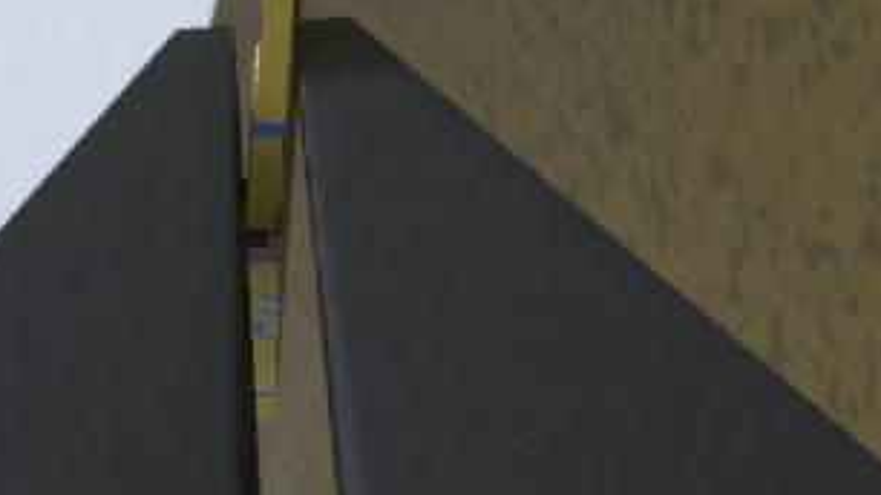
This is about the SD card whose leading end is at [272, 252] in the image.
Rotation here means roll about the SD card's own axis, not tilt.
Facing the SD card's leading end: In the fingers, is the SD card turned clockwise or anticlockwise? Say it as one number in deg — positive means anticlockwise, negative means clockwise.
+8
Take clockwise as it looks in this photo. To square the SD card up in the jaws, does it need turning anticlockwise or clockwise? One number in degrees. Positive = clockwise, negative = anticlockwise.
-8
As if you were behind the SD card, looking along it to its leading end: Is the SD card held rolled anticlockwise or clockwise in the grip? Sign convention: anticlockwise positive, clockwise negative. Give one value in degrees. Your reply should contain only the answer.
-8
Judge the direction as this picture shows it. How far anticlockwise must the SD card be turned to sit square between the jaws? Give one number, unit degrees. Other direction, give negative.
+8
